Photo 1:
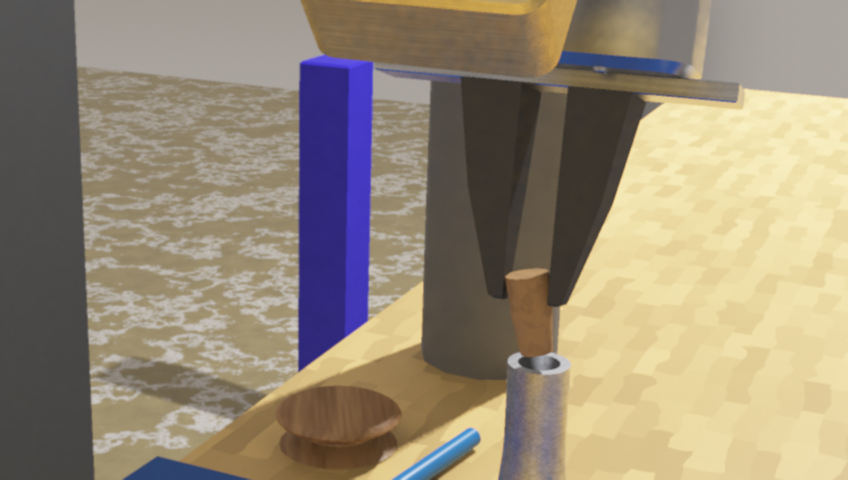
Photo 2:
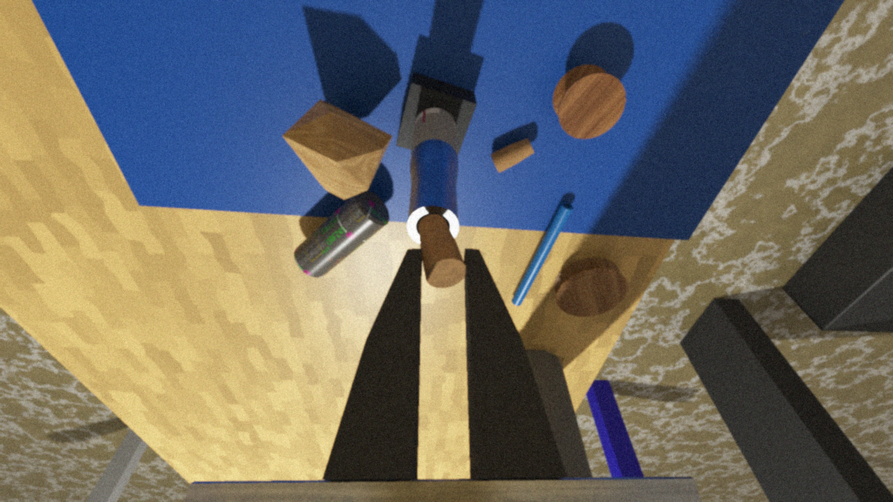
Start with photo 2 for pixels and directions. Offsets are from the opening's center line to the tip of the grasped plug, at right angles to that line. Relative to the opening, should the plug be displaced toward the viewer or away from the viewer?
Away from the viewer
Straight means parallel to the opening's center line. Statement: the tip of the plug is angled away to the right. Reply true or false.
false
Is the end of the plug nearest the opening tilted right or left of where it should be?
left
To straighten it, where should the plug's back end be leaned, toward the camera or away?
It should be leaned toward the camera.
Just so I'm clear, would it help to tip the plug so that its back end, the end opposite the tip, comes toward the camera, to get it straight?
Yes
